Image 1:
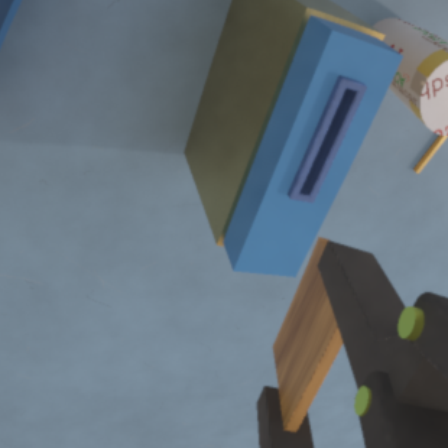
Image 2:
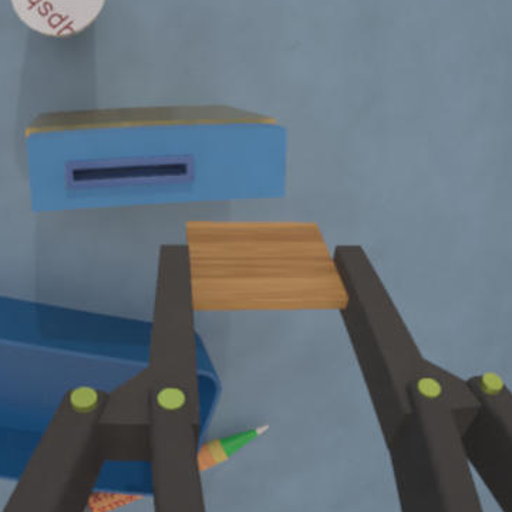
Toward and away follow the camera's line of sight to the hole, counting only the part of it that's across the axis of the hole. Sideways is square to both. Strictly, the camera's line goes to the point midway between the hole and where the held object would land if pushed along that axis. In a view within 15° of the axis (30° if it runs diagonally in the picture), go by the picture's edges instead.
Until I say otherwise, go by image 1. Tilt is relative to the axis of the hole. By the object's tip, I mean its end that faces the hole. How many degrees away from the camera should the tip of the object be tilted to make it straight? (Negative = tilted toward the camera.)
-17°

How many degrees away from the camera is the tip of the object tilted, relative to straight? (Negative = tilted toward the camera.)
17°

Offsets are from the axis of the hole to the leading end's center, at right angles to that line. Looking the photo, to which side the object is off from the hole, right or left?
Left

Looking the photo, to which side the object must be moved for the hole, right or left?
Right

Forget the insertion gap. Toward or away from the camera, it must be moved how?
Toward the camera

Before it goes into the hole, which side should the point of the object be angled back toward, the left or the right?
It should be angled back toward the left.

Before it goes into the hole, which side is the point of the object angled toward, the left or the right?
It's angled toward the right.

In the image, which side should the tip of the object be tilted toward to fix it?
Left
